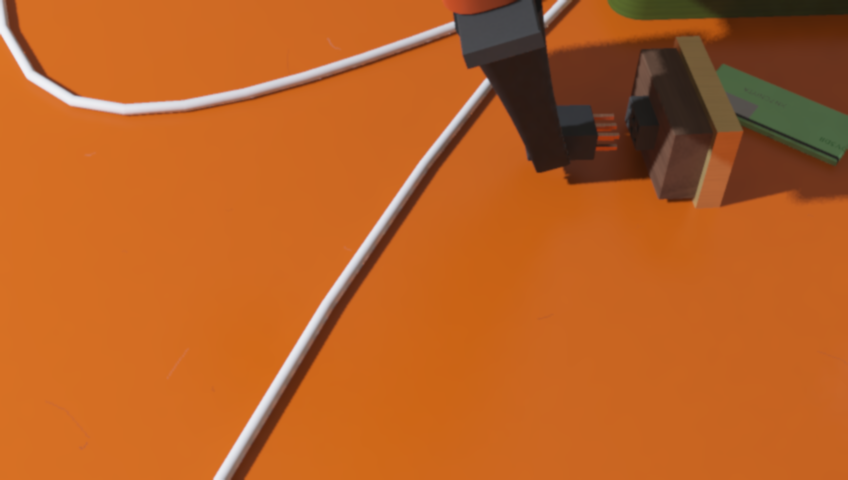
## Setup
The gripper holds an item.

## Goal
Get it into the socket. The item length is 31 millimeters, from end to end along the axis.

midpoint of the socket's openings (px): (632, 123)
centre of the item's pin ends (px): (614, 131)
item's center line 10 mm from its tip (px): (586, 132)
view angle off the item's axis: 76.4 degrees
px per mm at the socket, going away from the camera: 0.8
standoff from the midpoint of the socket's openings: 5.9 mm
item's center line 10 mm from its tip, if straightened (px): (586, 133)
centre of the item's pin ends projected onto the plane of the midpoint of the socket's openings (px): (631, 131)
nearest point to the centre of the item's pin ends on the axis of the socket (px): (615, 124)
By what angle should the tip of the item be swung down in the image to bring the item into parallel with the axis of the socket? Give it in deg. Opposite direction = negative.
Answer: -1.6
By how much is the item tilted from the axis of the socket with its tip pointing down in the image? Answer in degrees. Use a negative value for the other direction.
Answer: 1.6
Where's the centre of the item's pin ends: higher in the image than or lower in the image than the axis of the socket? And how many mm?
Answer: lower, 2.7 mm
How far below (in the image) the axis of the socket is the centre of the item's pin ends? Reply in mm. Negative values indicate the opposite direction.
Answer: 2.7
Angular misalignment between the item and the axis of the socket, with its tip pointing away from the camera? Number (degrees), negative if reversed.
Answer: -1.9
